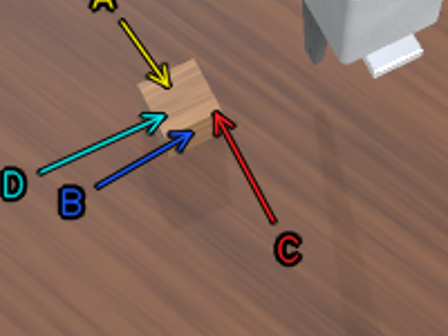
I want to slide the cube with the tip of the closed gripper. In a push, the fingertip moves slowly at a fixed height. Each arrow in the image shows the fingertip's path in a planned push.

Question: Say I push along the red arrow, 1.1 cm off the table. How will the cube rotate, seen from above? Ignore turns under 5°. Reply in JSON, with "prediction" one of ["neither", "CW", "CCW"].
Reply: {"prediction": "CCW"}
